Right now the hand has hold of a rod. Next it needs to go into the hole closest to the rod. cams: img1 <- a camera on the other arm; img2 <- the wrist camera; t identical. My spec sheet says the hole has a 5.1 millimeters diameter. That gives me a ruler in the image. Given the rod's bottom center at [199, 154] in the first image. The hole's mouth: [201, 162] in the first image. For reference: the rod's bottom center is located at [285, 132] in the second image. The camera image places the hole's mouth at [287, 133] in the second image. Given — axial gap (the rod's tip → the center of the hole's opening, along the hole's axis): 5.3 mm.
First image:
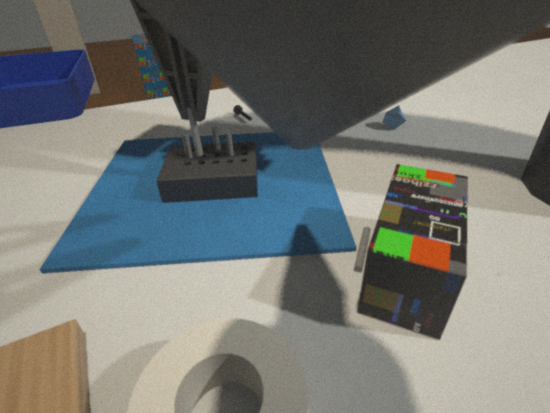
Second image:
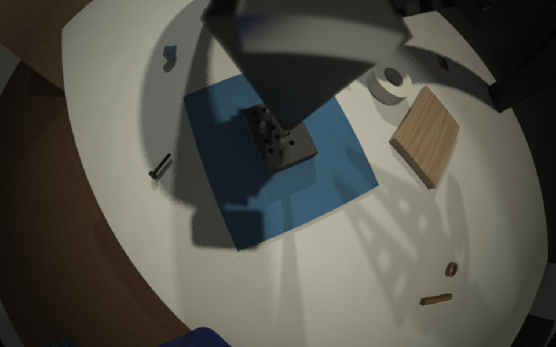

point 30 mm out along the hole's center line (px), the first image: [193, 120]
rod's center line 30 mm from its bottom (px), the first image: [190, 111]
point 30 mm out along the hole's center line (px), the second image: [291, 119]
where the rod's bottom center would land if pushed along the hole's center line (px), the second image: [285, 134]
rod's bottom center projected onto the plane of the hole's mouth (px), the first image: [201, 161]

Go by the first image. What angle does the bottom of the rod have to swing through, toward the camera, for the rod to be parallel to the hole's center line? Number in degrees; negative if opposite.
-1

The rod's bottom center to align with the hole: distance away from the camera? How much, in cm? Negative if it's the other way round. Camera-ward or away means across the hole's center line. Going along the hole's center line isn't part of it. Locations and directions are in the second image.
0.16
